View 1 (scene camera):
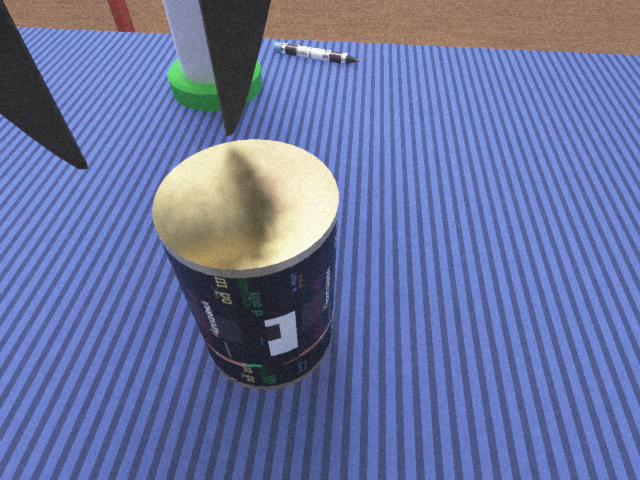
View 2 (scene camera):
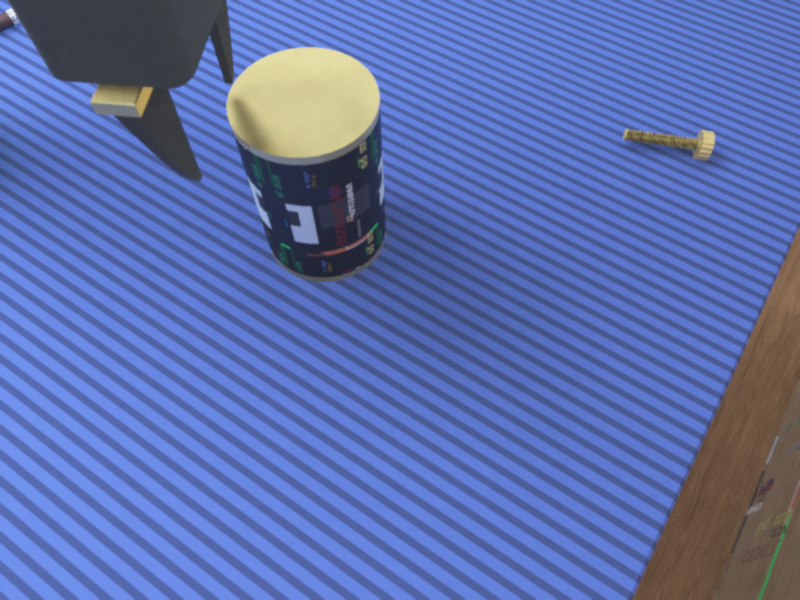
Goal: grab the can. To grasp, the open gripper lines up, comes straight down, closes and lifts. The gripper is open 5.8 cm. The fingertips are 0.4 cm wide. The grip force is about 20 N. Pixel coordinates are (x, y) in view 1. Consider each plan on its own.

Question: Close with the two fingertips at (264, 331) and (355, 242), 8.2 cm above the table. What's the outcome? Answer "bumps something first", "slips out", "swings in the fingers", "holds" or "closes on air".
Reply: slips out

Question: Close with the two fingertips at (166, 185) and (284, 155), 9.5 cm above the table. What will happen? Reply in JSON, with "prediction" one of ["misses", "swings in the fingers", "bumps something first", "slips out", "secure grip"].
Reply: {"prediction": "slips out"}
